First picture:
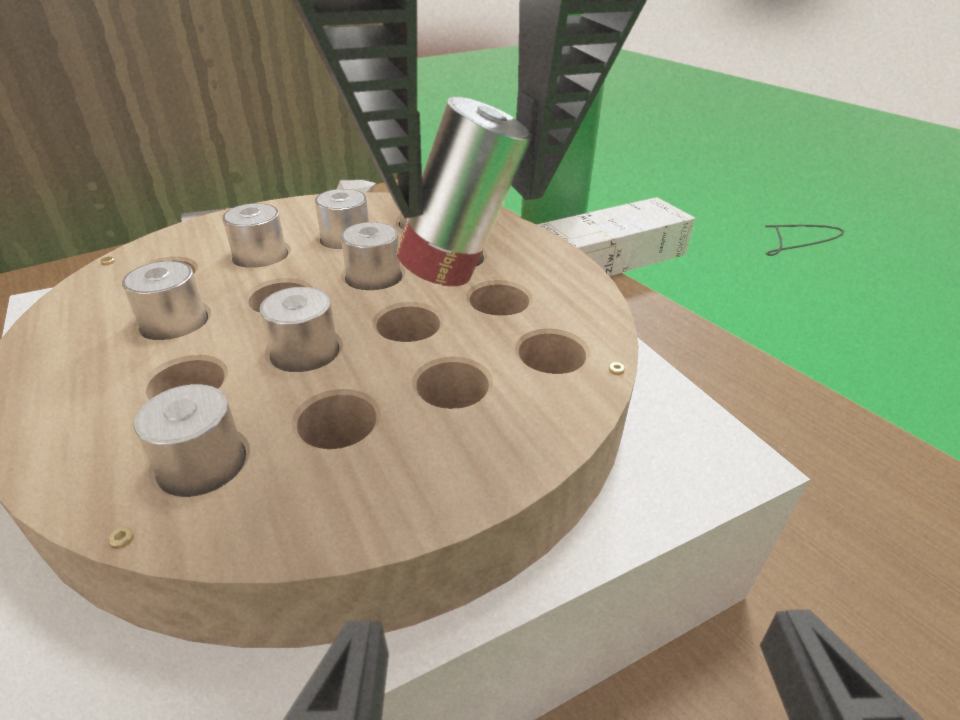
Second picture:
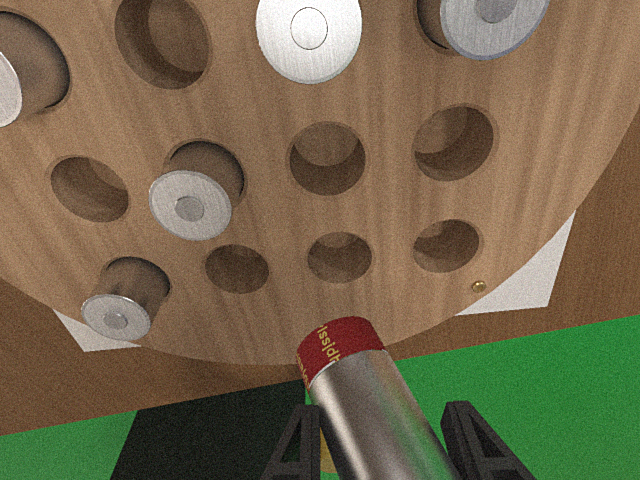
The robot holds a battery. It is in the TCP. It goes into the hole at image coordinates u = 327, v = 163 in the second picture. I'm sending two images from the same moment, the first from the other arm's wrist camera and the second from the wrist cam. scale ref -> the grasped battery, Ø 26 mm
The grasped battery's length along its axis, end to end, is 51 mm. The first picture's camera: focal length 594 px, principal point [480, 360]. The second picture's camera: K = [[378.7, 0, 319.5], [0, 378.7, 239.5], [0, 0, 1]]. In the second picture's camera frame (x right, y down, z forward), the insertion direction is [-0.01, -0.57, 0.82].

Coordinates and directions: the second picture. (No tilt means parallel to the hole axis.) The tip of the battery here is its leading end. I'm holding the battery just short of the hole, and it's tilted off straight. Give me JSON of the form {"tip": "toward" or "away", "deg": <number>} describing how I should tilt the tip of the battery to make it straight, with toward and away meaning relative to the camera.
{"tip": "away", "deg": 7.1}
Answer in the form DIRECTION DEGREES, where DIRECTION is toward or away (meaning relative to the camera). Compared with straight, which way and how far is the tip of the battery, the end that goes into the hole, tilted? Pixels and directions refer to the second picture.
toward 7.1
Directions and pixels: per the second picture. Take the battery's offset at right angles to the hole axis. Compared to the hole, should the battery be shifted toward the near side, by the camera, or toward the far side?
Toward the near side, 39.2 mm.
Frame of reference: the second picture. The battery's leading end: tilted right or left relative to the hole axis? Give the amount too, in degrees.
19.4 deg left
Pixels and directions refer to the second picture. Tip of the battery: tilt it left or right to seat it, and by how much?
Right by 19.4°
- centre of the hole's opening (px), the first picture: [408, 321]
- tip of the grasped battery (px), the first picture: [433, 264]
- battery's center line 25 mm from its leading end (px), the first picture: [460, 196]
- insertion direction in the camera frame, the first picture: [-0.02, 0.79, 0.62]
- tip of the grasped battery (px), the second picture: [334, 343]
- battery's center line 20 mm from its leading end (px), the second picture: [362, 402]
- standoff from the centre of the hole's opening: 47.7 mm
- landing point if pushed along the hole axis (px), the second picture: [329, 252]
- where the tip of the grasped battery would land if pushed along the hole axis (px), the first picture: [437, 375]
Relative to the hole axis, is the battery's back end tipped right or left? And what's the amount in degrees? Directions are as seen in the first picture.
20.6 deg right
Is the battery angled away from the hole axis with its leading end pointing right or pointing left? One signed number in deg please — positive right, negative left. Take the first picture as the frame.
-20.6
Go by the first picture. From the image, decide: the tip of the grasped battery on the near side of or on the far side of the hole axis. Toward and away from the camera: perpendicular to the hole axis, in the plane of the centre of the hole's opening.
near side
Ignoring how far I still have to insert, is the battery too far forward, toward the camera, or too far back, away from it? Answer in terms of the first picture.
It's too far forward.
